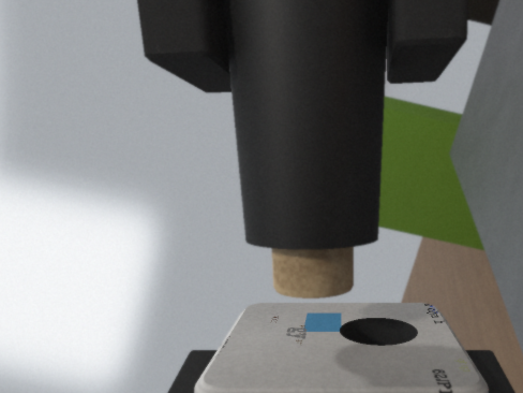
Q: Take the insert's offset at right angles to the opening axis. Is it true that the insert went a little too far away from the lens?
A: No
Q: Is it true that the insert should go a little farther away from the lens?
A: Yes
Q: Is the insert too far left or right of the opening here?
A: left
